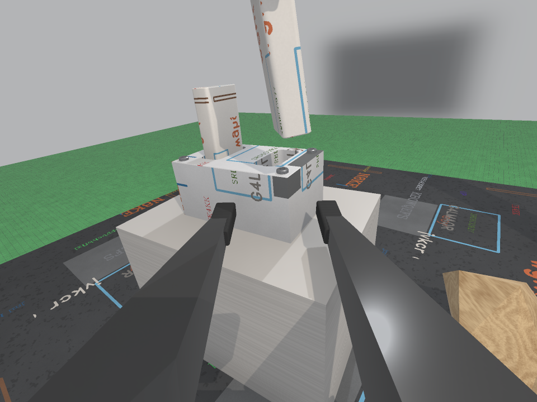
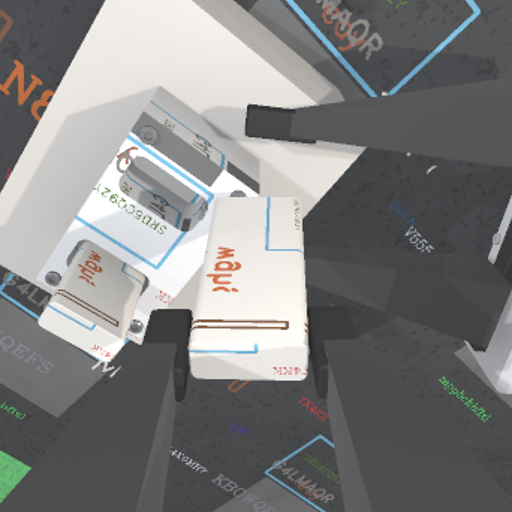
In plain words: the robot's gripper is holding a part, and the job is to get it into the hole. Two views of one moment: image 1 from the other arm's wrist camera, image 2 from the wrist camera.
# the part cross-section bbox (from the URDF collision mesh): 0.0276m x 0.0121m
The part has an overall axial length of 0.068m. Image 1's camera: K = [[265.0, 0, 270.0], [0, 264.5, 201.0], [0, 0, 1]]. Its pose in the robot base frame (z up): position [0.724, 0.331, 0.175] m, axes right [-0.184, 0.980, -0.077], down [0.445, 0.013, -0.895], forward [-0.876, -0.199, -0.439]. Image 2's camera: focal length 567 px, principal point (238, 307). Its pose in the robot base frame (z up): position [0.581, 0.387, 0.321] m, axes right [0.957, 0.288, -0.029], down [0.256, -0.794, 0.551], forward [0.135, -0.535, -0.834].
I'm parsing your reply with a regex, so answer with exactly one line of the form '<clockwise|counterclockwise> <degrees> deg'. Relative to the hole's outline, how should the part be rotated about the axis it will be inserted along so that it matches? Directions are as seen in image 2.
clockwise 38 deg
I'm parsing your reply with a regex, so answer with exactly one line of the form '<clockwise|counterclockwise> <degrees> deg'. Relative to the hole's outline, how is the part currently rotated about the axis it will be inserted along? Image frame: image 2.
counterclockwise 38 deg
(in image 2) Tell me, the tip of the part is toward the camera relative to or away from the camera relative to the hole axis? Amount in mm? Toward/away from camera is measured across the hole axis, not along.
toward, 10 mm
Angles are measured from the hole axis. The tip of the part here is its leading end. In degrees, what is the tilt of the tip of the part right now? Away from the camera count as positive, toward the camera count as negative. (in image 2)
-7°
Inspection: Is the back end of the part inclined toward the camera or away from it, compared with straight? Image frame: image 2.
The back end is inclined 7° away from the camera.
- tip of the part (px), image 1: (291, 130)
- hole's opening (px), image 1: (277, 157)
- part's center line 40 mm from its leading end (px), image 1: (274, 26)
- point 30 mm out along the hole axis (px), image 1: (273, 104)
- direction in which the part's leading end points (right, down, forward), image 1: [0.19, 0.89, 0.42]
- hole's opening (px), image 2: (163, 195)
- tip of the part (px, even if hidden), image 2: (257, 212)
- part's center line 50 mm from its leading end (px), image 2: (251, 312)
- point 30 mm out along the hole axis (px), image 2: (150, 232)
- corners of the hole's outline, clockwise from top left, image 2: (137, 151), (212, 203), (187, 235), (114, 187)
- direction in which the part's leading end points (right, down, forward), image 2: [0.06, -0.64, 0.77]
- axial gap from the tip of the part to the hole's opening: 22 mm
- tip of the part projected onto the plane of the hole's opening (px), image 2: (257, 187)
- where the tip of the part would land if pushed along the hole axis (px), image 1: (293, 176)
